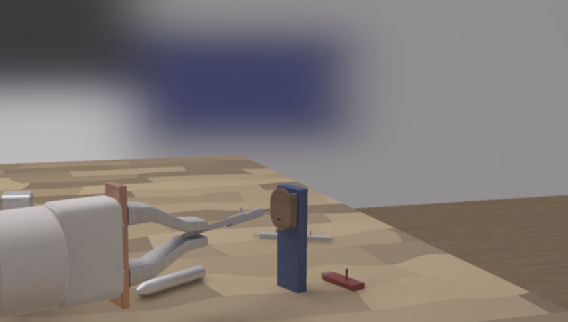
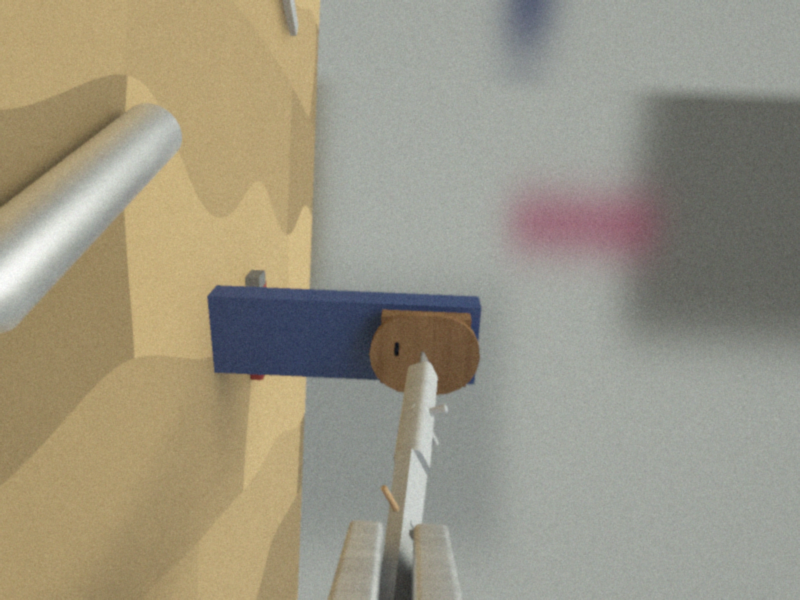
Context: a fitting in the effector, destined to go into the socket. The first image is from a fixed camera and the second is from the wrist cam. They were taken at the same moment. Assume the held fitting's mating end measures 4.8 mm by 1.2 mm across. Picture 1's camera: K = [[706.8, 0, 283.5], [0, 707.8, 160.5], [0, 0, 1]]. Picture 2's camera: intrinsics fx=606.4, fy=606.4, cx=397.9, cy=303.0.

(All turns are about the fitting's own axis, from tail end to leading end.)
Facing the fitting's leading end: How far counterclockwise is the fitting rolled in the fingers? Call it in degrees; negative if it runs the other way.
-24.9
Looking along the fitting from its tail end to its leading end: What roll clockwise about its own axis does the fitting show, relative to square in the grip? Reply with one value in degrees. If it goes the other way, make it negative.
-24.9
